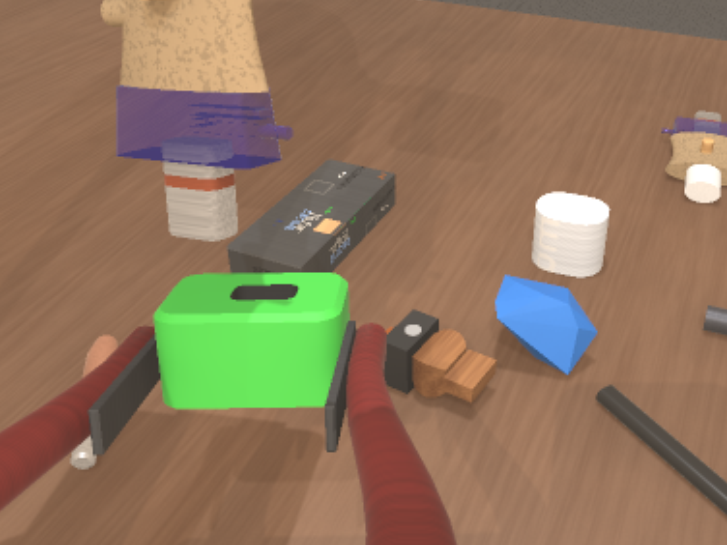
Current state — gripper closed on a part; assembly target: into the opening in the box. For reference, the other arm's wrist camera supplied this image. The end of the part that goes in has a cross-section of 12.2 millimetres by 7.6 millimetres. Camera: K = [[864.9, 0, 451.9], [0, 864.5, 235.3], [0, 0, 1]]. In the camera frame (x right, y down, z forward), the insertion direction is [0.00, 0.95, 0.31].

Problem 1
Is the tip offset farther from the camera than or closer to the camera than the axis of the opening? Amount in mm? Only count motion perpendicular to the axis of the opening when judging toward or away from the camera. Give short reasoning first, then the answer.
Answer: Tip at (204, 233), opening at (264, 292)
Gap along the axis ≈ 11.4 mm
Pushed straight in, it lands at (209, 290)
Its miss has a component of 7.1 px farther from the camera
Scale that way ≈ 1.89 px/mm
Offset = 7.1 / 1.89 = 3.8 mm
So: Farther, 3.8 mm
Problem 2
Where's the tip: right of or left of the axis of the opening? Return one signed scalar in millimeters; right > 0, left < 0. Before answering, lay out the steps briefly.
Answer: Tip at (204, 233), opening at (264, 292)
Gap along the axis ≈ 11.4 mm
Pushed straight in, it lands at (209, 290)
Its miss has a component of 54.8 px left
Scale that way ≈ 5.42 px/mm
Offset = 54.8 / 5.42 = 10.1 mm
So: -10.1
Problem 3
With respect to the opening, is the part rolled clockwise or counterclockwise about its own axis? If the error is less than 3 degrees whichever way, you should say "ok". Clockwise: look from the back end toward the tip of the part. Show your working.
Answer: Across its tip, its midline runs from (180, 230) to (228, 237)
Matched to the opening, that would run from (172, 233) to (235, 233)
So it's rolled about 27° clockwise
So: Clockwise
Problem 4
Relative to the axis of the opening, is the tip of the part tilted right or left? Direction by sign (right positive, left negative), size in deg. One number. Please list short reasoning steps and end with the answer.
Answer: Tip at (204, 233)
30 mm back along its center line: (190, 70)
If it were straight, that would be at (188, 71)
The difference has a component of 1.9 px right
At about 5.9 px/mm, that's 1.9 / 5.9 = 0.3 mm
Its back end leans asin(0.3 / 30) = 1° that way, so its tip points left
So: -1
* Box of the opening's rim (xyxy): [229, 284, 298, 300]
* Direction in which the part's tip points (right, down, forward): [0.00, 0.96, 0.28]
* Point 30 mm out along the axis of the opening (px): (253, 136)
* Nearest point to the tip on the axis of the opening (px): (260, 235)
